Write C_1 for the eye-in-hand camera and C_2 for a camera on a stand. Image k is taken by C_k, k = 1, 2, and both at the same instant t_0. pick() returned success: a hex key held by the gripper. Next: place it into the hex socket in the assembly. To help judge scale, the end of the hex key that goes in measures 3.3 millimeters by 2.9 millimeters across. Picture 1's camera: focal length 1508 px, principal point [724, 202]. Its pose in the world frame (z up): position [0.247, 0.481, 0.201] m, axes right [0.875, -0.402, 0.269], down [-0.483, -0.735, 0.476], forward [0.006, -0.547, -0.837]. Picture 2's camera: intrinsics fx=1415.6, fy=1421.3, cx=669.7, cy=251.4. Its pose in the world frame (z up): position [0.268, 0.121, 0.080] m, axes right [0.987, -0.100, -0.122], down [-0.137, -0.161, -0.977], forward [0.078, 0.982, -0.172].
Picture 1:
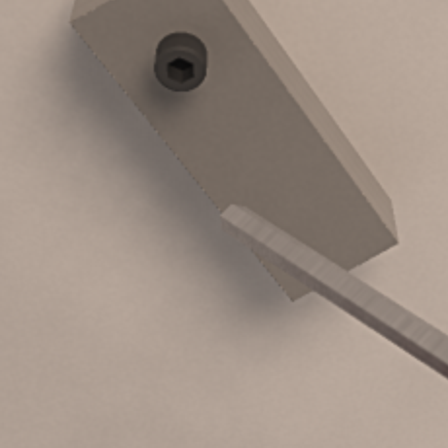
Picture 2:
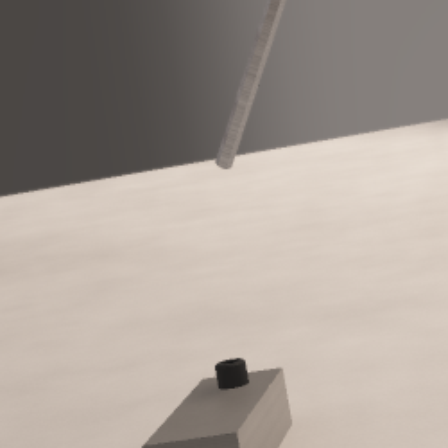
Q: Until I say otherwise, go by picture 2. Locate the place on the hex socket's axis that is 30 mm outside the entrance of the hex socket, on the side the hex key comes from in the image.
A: [204, 220]
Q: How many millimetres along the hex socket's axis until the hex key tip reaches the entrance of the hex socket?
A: 40.7 mm
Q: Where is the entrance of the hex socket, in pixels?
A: [229, 361]
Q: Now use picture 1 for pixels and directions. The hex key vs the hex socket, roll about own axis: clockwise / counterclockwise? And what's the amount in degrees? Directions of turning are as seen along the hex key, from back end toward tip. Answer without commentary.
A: Counterclockwise, 1°
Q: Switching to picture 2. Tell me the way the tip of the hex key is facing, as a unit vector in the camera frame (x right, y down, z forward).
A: [-0.40, 0.84, 0.37]
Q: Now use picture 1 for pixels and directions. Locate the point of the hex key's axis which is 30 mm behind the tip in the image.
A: [420, 339]
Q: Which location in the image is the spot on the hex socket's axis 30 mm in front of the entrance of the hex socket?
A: [171, 182]
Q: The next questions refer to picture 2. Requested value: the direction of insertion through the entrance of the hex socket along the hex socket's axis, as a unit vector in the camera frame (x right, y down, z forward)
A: [0.12, 0.98, 0.17]
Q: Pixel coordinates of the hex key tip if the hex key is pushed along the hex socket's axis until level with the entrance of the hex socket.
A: [257, 360]
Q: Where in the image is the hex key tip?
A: [223, 165]
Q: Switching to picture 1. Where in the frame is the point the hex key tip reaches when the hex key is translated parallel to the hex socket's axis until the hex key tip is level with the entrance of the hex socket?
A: [233, 59]
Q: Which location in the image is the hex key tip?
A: [232, 217]
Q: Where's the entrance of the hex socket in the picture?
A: [180, 70]
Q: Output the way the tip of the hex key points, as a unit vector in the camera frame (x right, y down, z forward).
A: [-0.75, -0.37, 0.55]
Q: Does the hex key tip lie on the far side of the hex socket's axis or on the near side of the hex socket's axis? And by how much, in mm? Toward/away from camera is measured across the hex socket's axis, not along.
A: Near side, 1.9 mm
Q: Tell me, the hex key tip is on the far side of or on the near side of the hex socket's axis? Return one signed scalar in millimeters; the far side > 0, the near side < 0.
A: -1.9
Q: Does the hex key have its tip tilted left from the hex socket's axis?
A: Yes
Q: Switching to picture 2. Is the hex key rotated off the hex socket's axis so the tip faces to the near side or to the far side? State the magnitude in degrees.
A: Far side, 24°
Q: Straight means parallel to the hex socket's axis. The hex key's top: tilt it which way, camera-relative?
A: Away from the camera.
